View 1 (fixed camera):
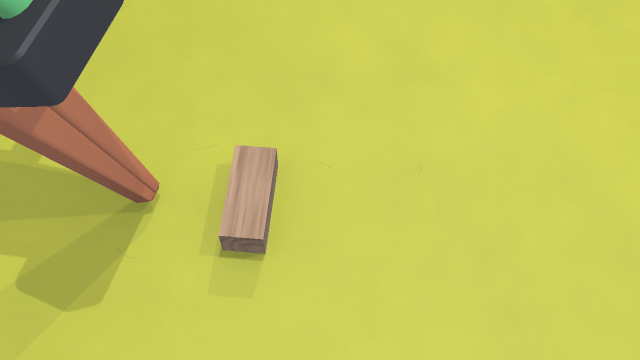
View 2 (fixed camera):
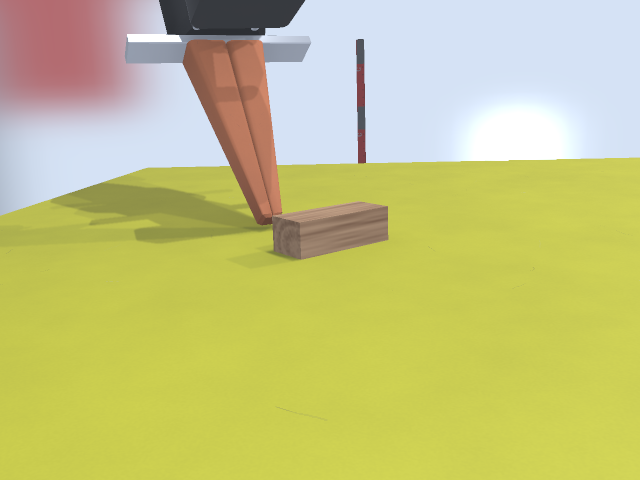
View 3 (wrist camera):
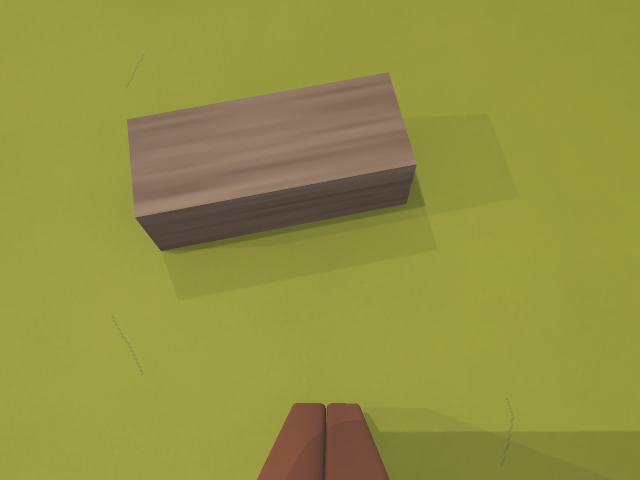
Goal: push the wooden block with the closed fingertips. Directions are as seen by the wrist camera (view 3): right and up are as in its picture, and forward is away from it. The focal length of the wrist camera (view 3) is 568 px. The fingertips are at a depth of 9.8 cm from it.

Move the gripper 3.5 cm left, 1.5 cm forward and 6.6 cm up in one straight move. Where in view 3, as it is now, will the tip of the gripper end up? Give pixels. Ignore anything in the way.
(149, 71)

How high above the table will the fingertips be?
1.7 cm

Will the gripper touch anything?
Yes

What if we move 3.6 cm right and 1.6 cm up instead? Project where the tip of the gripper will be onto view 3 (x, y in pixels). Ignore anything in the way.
(536, 338)

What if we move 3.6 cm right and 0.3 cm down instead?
(538, 448)
